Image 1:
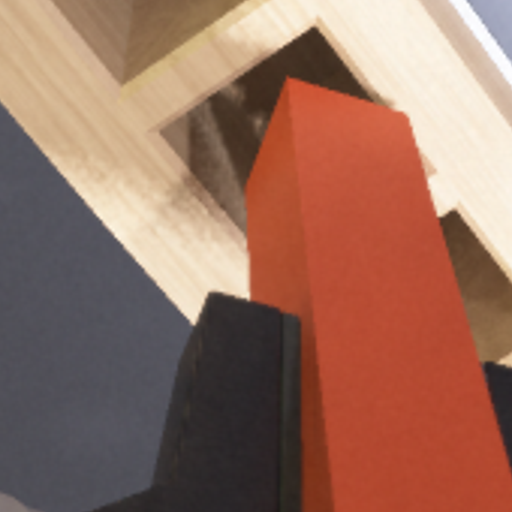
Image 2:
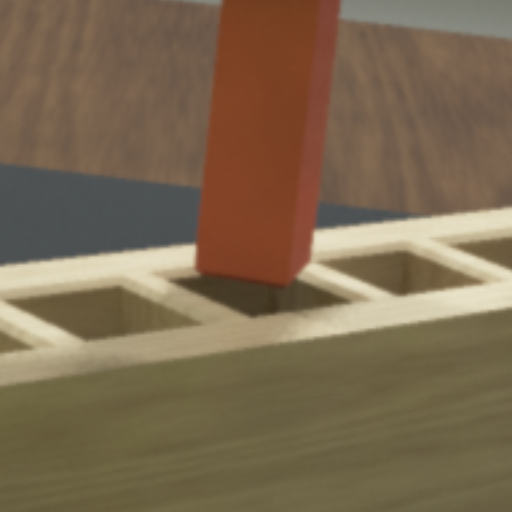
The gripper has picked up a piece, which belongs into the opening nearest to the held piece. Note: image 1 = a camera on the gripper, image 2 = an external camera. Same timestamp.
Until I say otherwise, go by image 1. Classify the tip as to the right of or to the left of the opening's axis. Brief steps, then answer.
Tip at (325, 147), opening at (292, 153)
Gap along the axis ≈ 1.3 mm
Pushed straight in, it lands at (324, 143)
Its miss has a component of 33.8 px to the right
Scale that way ≈ 8.51 px/mm
Offset = 33.8 / 8.51 = 4.0 mm
=> Right
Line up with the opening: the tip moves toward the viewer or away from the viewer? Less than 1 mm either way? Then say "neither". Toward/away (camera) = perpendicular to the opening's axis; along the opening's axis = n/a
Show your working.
Image 1: tip at (325, 147), opening at (292, 153)
Image 2: tip at (252, 270), opening at (261, 286)
Let g be the gap along the axis, d the offset away from image 1's camera, and s the offset to the right in image 1
s ≈ 4.0 mm
In image 1 it looks -0.2 mm out along the axis: 0.43 g + 0.9 d - 0.02 s = -0.2
In image 2 it looks 2.2 mm out along the axis: 0.96 g + 0.07 d + 0.27 s = 2.2
Solving: g = 1.2 mm, d = -0.7 mm
=> neither
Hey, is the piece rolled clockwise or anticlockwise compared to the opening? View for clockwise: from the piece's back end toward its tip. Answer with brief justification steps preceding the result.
Across its tip, its midline runs from (273, 132) to (377, 162)
Matched to the opening, that would run from (293, 106) to (356, 187)
So it's rolled about 35° anticlockwise
=> Anticlockwise
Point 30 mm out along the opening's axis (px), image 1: (308, 280)
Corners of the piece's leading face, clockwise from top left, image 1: (291, 83), (396, 114), (358, 209), (255, 179)
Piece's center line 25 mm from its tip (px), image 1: (341, 250)
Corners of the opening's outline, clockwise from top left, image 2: (157, 273), (270, 259), (365, 299), (252, 315)
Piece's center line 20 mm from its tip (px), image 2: (266, 146)
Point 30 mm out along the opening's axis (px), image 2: (282, 96)
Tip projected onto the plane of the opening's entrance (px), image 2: (251, 278)
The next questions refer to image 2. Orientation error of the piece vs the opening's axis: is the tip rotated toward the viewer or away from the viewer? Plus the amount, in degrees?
1 degree away
